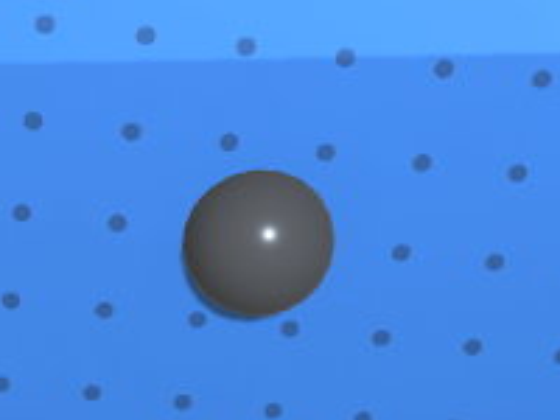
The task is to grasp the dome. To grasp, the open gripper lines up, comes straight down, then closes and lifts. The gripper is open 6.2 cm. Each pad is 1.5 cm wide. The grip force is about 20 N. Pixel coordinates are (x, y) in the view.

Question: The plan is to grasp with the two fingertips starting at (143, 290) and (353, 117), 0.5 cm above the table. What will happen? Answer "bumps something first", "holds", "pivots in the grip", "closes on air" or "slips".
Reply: holds
